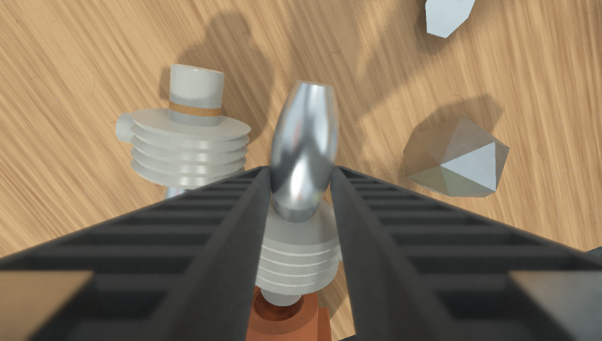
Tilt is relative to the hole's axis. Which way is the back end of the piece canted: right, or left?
It's canted right.
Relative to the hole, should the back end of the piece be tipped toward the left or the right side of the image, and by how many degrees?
Toward the left side, 8 degrees
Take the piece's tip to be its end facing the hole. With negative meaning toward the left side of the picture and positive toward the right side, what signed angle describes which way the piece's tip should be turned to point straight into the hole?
+8°
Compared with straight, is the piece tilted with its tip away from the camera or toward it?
It's tilted with its tip away from the camera.
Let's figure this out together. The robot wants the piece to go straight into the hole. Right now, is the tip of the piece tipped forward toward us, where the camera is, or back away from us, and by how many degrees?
Back away from us, 4 degrees.
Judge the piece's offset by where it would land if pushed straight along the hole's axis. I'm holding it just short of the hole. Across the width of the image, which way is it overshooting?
To the right.
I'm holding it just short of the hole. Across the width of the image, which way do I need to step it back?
To the left.
